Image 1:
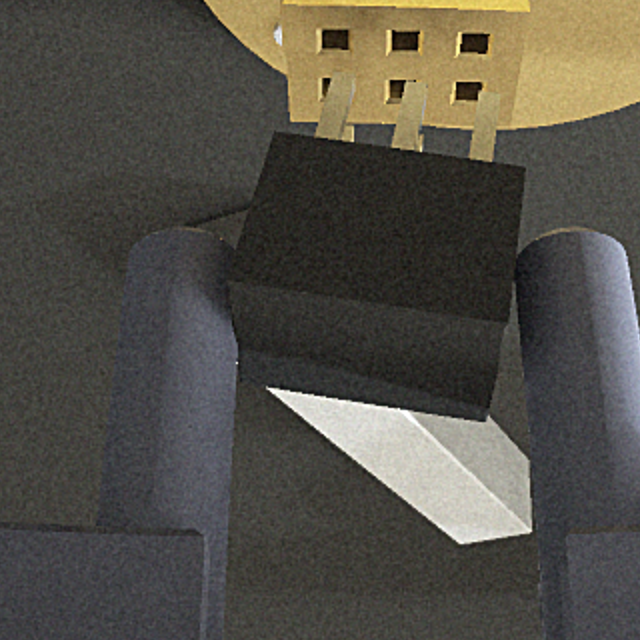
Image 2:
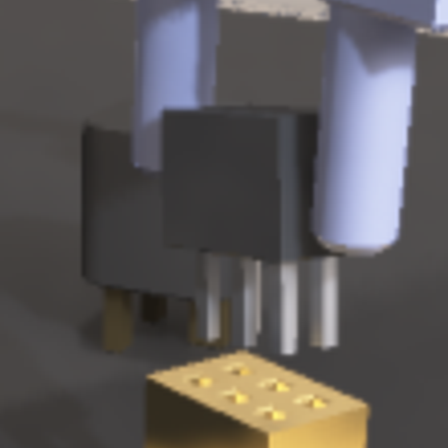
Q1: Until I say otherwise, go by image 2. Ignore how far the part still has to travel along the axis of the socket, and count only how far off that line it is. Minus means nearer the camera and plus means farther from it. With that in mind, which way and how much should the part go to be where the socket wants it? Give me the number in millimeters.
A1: +0.7 mm

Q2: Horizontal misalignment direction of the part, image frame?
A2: right

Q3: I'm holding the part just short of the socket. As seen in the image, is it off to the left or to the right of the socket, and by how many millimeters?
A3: To the right, 1.0 mm

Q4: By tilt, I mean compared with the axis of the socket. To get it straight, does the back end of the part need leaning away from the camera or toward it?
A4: Toward the camera

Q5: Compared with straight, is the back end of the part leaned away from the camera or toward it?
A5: Away from the camera

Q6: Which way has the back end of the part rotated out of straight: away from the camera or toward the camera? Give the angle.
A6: Away from the camera, 8.8°

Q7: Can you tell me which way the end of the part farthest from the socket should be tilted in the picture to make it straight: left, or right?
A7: Right
